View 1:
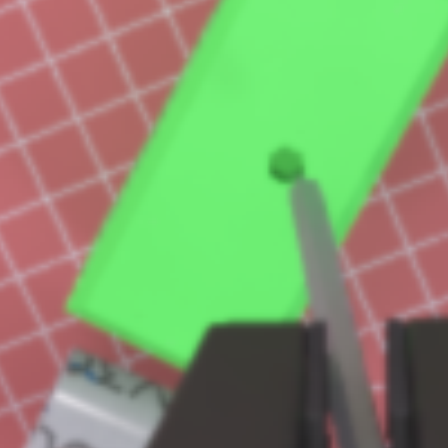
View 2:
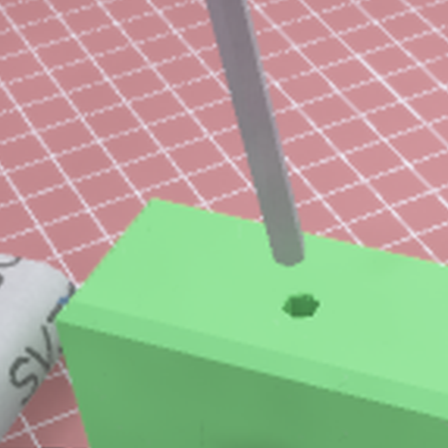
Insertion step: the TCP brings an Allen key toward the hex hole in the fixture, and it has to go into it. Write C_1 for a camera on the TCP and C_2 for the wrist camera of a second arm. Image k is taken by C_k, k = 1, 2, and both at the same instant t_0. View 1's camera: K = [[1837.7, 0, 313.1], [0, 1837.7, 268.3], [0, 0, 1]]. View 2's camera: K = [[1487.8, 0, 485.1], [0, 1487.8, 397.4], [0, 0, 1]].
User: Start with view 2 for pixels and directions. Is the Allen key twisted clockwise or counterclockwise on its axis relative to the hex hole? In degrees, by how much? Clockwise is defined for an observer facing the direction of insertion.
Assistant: Hard to tell from this view: somewhere between 8 degrees counterclockwise and 38 degrees counterclockwise. A closer look or another angle would help.
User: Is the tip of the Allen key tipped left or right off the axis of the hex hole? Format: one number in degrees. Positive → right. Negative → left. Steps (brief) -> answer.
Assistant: Tip at (290, 256)
30 mm back along its center line: (237, 41)
If it were straight, that would be at (262, 22)
The difference has a component of 27.6 px left
At about 10.33 px/mm, that's 27.6 / 10.33 = 2.7 mm
Its tail end leans asin(2.7 / 30) = 5° that way, so its tip points right
Answer: 5
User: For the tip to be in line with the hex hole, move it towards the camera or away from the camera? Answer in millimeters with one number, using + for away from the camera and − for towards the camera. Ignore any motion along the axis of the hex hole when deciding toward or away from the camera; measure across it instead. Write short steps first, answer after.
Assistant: View 2: tip at (290, 256), hex hole at (300, 305)
View 1: tip at (305, 192), hex hole at (285, 165)
Let g be the gap along the axis, d the offset away from view 2's camera, and s the offset to the right in view 2
s ≈ -0.5 mm
In view 2 it looks 5.6 mm out along the axis: 0.74 g + 0.67 d = 5.6
In view 1 it looks 2.4 mm across the axis (right is positive): -0.99 d - 0.1 s = 2.4
Solving: g = 9.7 mm, d = -2.4 mm
Answer: 2.4
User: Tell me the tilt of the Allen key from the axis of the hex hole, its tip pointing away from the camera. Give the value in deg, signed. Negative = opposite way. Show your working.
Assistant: If it were straight, the Allen key would be seen about 50° from end-on
It's seen about 45° from end-on
Its tail end leans 50 - 45 = 5° towards the camera, so its tip points away from the camera
Answer: 5
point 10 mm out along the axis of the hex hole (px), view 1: (283, 189)
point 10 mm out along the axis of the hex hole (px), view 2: (293, 240)
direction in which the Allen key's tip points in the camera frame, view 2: [0.07, 0.62, 0.78]
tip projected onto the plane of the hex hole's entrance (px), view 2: (298, 318)
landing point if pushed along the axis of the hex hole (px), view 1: (306, 170)
